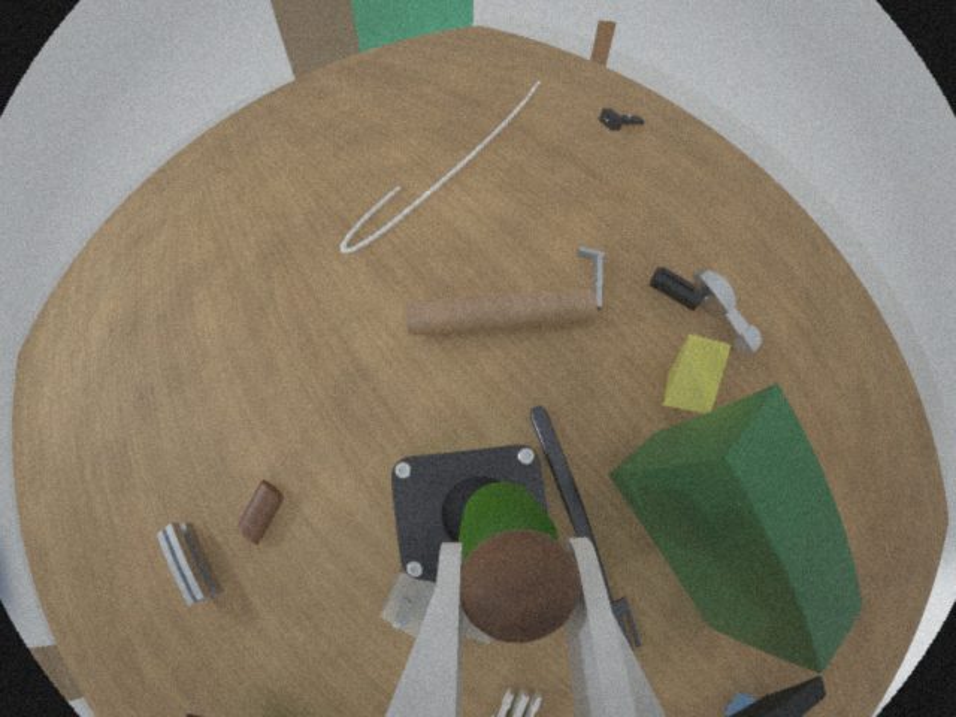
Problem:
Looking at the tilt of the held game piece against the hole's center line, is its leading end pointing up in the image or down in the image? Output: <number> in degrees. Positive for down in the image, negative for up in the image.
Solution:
-9

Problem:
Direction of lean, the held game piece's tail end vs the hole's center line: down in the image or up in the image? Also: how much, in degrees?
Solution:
9° down

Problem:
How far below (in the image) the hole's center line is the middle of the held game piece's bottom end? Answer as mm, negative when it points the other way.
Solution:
-1

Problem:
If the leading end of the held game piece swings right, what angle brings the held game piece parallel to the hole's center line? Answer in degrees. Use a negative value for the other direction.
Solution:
-1
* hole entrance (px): (481,514)
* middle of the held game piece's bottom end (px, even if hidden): (501,518)
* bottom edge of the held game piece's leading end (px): (501,551)
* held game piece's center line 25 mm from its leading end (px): (508,543)
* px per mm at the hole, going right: 2.6
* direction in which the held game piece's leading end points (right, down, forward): [0.00, 0.20, 0.98]
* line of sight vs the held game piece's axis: 16°
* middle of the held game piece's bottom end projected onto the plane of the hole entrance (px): (497,513)
